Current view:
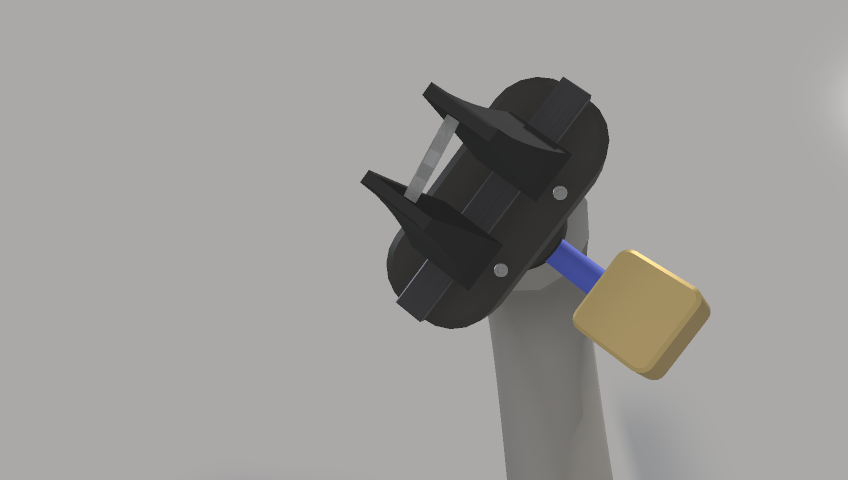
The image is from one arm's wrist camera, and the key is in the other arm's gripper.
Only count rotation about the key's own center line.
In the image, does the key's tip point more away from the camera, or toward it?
Toward

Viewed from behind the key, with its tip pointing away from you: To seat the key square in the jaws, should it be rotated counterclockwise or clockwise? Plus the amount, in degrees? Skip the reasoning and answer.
Counterclockwise, 8°

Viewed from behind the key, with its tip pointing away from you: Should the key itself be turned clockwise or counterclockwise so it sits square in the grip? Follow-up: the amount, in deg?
Counterclockwise, 8°
